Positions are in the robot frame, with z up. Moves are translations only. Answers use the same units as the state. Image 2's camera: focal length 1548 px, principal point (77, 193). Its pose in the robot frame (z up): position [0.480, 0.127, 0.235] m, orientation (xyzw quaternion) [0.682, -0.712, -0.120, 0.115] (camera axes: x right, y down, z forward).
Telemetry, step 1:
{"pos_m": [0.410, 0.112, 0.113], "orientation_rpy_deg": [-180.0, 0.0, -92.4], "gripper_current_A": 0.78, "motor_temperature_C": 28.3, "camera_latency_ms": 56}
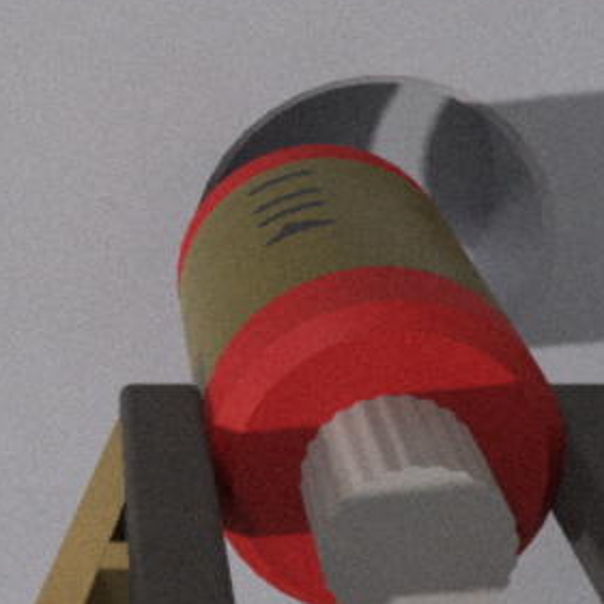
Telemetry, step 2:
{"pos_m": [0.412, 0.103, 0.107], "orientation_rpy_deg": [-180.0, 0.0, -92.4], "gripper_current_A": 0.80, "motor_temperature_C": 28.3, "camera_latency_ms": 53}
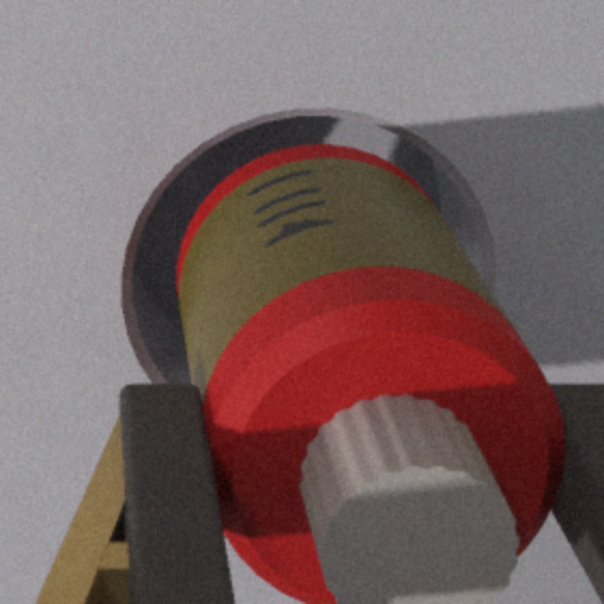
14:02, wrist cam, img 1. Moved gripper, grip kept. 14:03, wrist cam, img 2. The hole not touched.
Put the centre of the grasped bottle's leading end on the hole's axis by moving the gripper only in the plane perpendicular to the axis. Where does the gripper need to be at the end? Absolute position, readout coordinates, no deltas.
[0.409, 0.103, 0.107]
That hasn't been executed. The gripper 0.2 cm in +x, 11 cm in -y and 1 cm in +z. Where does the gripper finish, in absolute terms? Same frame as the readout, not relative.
[0.414, -0.007, 0.117]
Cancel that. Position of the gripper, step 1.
[0.410, 0.112, 0.113]
